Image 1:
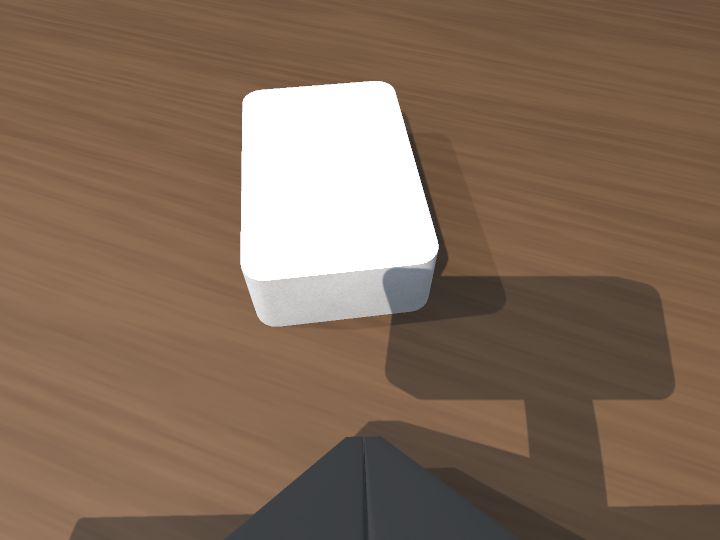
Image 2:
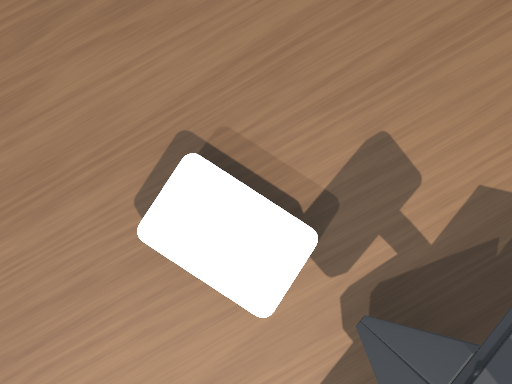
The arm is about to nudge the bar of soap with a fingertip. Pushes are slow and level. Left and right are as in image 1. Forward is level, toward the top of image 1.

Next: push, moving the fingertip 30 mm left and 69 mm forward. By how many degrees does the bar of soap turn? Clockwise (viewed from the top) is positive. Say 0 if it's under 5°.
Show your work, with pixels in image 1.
The push goes from (363, 460) to (265, 227).
In image 1, it goes mostly up.
The center of mass is at (330, 192).
The push's line passes left of the center of mass.
Pushing up, left of the center of mass, turns it clockwise.
Answer: 21

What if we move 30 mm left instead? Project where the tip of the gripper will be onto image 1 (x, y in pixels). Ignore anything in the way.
(233, 460)

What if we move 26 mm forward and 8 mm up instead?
(363, 340)

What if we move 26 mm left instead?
(249, 461)
